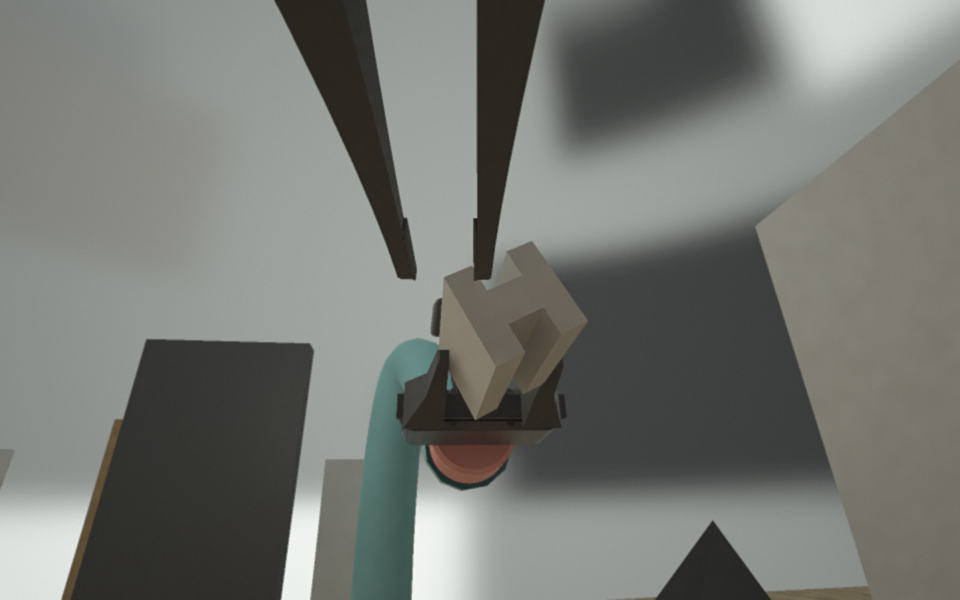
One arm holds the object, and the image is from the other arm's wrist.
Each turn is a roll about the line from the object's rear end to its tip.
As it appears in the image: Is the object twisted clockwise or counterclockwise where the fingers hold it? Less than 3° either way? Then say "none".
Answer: Counterclockwise
